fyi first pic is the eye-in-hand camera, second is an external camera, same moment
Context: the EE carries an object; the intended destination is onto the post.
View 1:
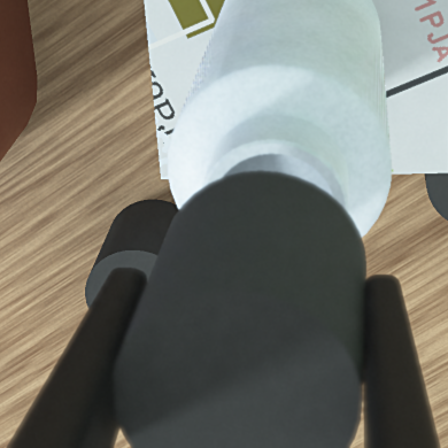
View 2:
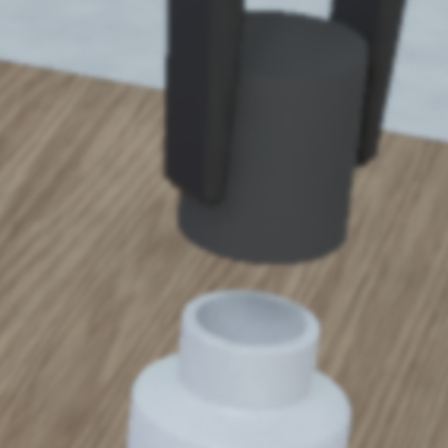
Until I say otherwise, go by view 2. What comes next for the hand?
It's lined up and straight, so guide it straight on.
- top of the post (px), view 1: (273, 210)
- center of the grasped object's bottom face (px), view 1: (264, 263)
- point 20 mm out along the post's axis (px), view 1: (263, 275)
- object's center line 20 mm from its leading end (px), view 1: (248, 343)
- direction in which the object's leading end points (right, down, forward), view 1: [0.04, -0.37, 0.93]
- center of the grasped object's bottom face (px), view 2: (261, 227)
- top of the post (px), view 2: (251, 319)
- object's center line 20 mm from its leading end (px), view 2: (272, 112)
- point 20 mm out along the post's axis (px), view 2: (264, 207)
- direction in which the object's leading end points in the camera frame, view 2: [-0.06, 0.86, 0.50]
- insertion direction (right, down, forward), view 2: [-0.08, 0.87, 0.49]
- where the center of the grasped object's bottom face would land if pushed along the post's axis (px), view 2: (250, 320)
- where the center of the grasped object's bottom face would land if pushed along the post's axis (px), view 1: (272, 210)
